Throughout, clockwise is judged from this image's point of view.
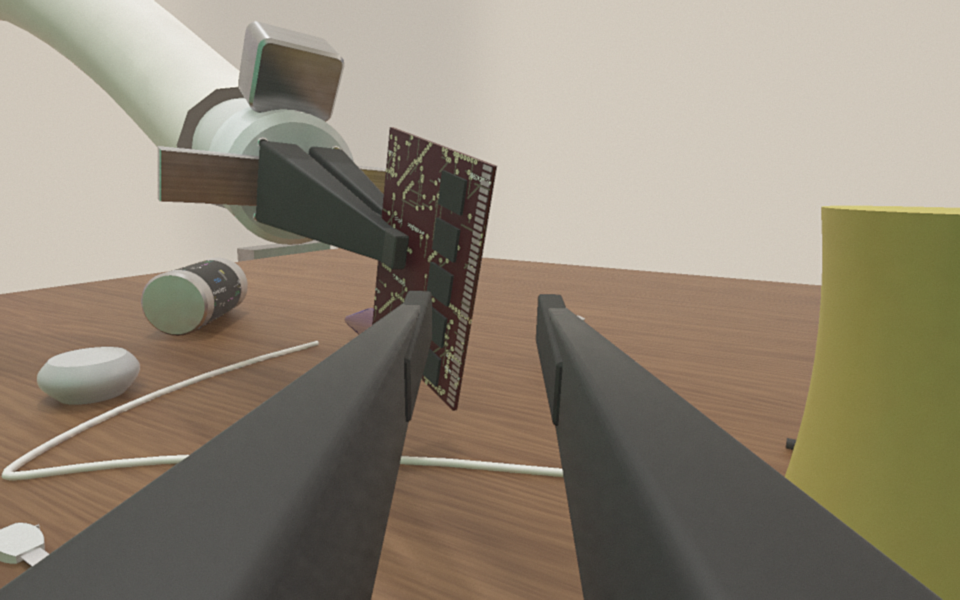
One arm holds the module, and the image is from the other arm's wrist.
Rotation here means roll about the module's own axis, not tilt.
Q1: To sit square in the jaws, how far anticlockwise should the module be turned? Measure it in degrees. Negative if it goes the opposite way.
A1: -3.4
